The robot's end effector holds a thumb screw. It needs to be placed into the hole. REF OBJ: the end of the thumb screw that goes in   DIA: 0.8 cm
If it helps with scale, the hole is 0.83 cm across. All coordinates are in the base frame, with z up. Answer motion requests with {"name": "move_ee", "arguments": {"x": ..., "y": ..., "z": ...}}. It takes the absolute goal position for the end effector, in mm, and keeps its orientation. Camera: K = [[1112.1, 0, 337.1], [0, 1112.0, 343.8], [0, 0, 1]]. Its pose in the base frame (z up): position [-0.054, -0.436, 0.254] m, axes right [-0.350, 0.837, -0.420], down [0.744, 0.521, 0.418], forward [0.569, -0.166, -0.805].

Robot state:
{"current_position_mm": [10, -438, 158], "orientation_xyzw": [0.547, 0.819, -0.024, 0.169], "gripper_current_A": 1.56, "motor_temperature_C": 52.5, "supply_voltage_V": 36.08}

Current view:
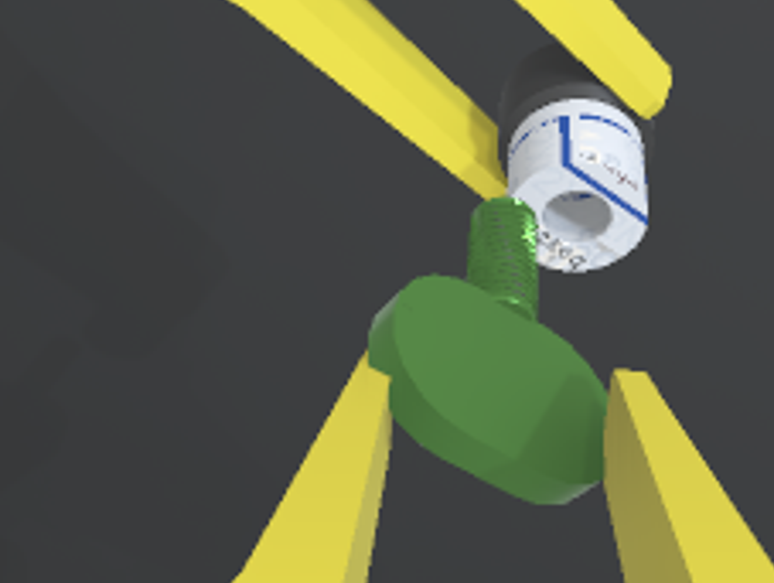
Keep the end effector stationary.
{"name": "move_ee", "arguments": {"x": 10, "y": -438, "z": 158}}

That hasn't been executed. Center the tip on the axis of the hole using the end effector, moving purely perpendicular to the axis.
{"name": "move_ee", "arguments": {"x": 10, "y": -429, "z": 154}}

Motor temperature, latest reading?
52.5 C
